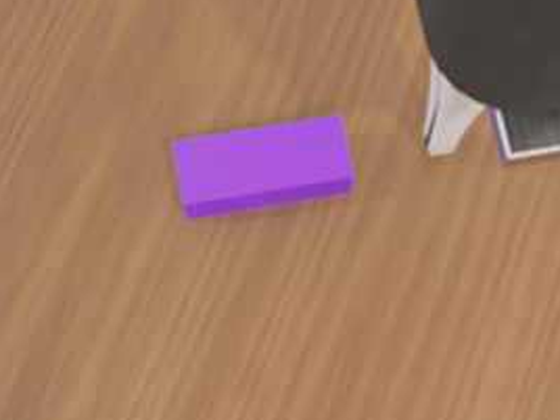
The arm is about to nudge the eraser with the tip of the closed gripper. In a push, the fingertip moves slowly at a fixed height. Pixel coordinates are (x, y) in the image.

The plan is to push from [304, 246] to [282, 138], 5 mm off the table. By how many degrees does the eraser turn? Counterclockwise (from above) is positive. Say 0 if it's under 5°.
42
